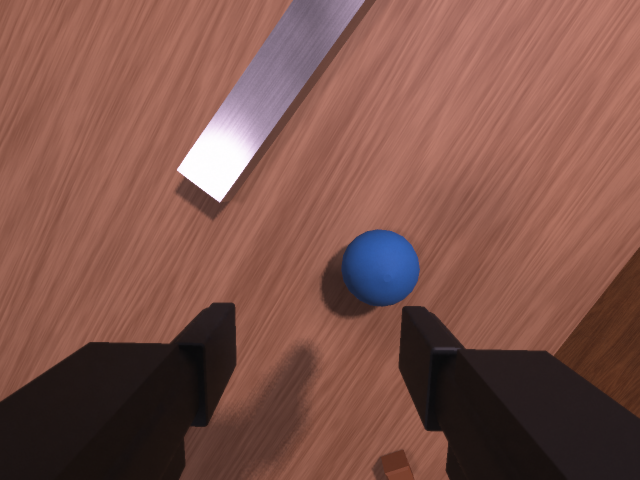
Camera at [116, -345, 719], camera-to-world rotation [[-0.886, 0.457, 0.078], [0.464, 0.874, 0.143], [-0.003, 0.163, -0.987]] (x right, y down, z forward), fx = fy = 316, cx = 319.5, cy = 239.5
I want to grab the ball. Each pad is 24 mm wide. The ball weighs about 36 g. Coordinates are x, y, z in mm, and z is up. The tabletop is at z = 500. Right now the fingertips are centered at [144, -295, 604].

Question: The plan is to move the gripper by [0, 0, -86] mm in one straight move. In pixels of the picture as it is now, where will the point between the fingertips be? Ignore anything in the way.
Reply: [319, 275]

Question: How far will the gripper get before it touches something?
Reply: About 56 mm
